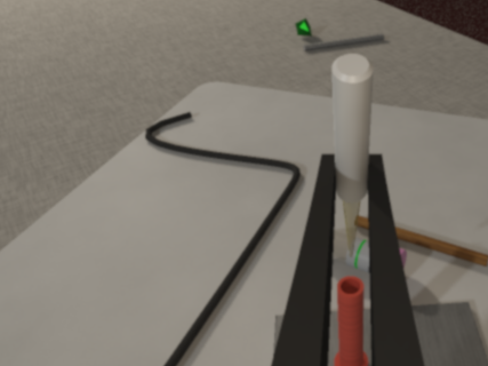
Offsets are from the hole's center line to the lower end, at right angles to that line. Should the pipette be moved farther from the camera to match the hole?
No
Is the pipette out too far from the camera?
Yes
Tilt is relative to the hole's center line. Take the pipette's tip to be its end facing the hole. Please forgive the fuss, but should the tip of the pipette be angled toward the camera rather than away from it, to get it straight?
Yes
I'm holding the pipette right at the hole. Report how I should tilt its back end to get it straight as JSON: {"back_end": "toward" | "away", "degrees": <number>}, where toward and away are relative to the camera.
{"back_end": "away", "degrees": 18}
